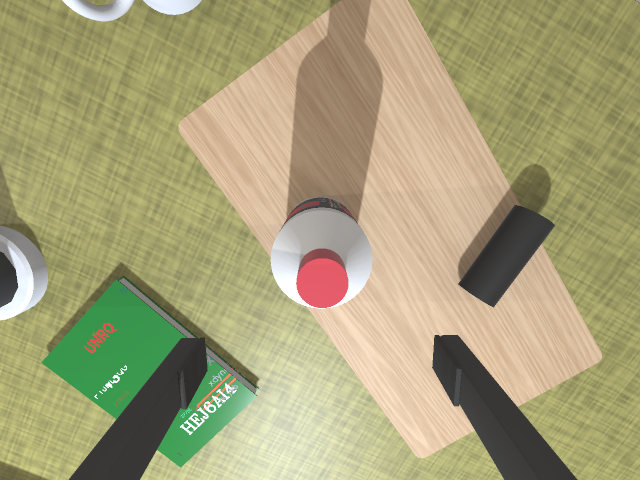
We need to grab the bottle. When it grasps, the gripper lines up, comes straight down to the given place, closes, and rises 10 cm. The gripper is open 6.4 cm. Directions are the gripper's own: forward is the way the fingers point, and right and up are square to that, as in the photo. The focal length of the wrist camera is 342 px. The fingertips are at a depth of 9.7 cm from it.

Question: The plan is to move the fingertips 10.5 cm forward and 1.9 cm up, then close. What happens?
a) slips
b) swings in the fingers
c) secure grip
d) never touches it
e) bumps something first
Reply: d
